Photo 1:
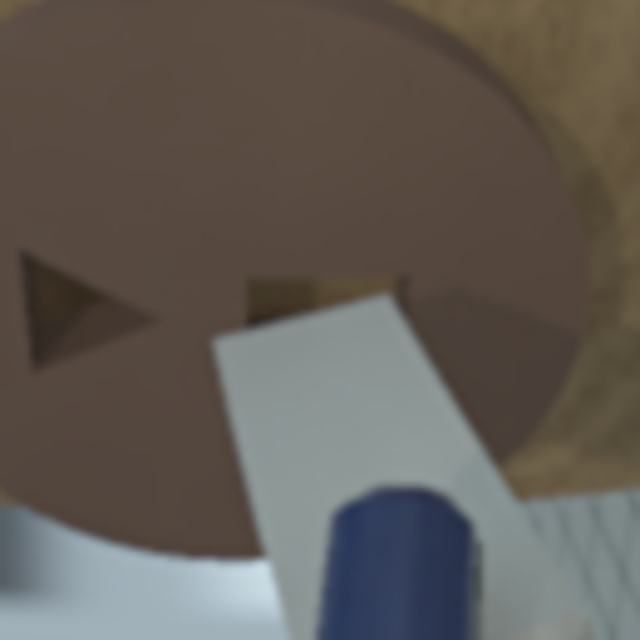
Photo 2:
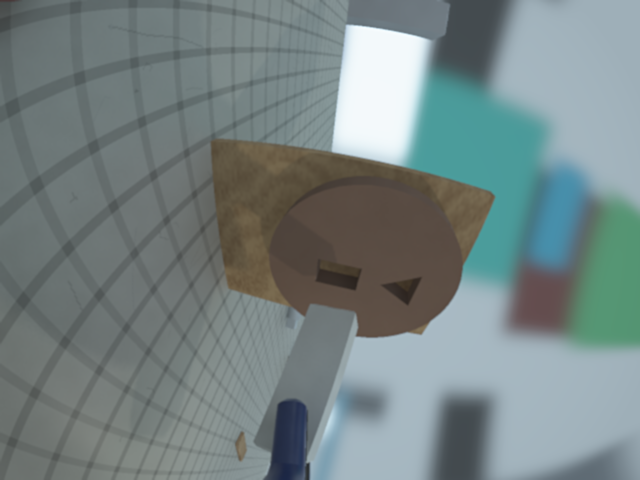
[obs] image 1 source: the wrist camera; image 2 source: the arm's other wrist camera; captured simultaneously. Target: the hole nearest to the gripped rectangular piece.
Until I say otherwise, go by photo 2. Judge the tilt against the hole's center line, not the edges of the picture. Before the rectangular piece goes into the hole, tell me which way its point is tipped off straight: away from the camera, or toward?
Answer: Toward

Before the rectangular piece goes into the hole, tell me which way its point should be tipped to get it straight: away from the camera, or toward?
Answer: Away

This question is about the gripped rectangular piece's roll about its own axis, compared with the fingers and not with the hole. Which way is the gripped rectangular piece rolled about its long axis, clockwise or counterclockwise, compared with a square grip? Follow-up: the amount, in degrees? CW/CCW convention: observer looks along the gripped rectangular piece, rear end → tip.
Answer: counterclockwise, 2 deg

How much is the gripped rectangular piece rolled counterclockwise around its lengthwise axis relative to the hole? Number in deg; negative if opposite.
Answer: 14

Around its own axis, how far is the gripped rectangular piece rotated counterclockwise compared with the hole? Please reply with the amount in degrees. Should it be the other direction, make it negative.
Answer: 14

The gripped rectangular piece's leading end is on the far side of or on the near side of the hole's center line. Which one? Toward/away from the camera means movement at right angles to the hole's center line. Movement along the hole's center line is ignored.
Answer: far side

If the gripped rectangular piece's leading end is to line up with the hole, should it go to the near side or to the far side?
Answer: near side
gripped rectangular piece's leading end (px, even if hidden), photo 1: (315, 366)
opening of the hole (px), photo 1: (327, 321)
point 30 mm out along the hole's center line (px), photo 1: (367, 554)
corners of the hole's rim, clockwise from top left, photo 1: (246, 276), (410, 276), (404, 362), (247, 364)
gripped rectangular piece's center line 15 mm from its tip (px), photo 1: (349, 451)
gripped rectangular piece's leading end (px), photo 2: (335, 313)
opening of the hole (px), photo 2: (337, 275)
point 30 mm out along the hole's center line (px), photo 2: (318, 347)
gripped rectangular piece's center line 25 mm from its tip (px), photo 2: (310, 385)
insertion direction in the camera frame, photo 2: [0.22, -0.55, 0.81]
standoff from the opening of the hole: 12.8 mm
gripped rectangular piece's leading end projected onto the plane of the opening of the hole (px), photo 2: (341, 287)
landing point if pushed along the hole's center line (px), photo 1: (303, 279)
